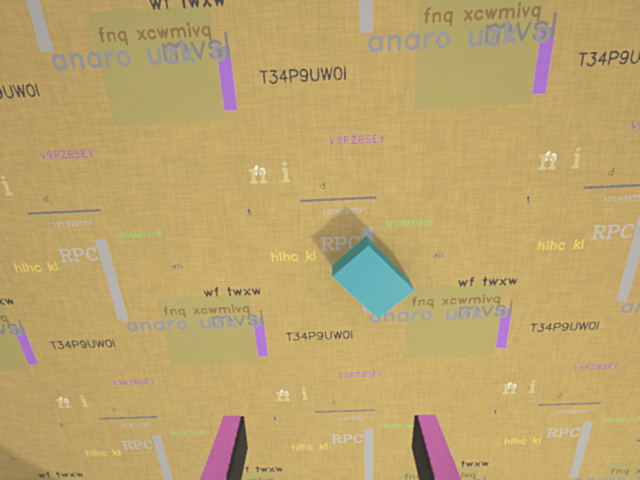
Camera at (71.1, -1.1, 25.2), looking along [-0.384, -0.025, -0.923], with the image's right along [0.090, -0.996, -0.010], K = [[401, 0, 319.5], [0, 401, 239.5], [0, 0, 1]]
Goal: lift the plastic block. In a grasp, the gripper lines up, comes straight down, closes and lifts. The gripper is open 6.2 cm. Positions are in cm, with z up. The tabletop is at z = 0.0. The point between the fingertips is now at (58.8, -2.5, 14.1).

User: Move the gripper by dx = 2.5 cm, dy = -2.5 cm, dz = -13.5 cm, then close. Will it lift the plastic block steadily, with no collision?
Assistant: No

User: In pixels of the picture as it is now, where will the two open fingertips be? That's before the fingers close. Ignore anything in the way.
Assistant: (321, 238) and (415, 236)

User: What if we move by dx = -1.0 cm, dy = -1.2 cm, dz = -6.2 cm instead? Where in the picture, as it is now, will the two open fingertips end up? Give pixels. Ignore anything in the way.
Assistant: (289, 350) and (407, 349)
